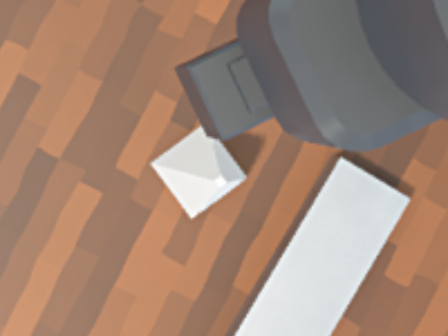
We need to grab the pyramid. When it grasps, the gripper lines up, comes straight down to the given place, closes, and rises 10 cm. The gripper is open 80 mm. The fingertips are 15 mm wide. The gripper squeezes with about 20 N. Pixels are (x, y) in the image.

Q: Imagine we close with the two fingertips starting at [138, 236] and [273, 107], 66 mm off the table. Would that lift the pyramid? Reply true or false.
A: true
